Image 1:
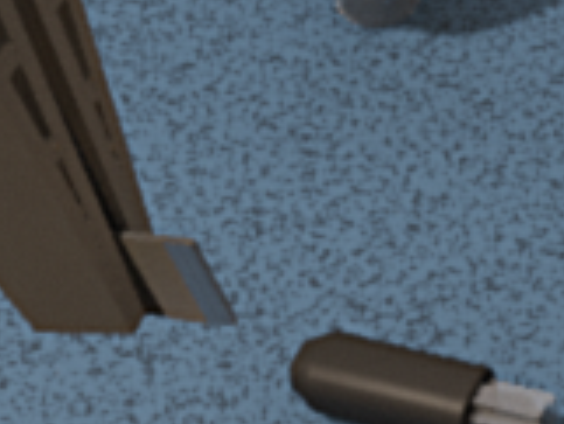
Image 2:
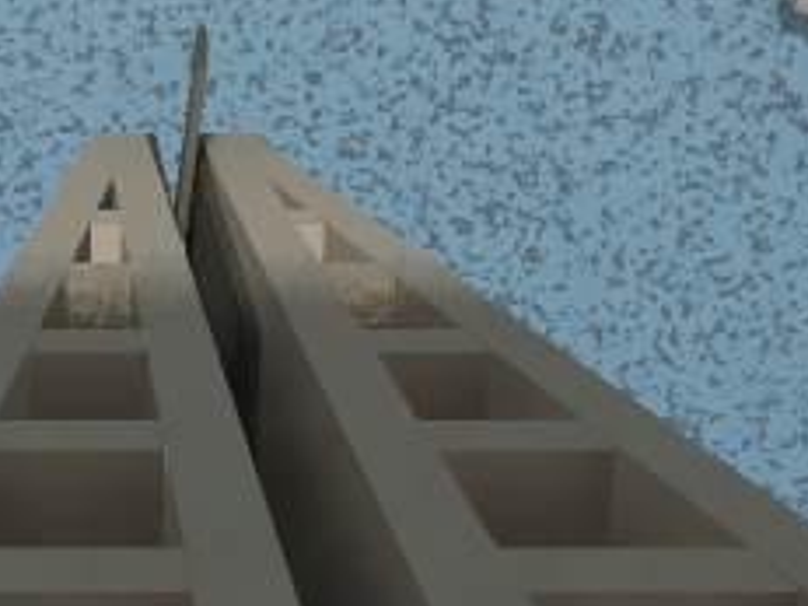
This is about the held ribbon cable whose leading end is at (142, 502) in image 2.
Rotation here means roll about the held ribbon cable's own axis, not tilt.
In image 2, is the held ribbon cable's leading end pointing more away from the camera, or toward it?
Away
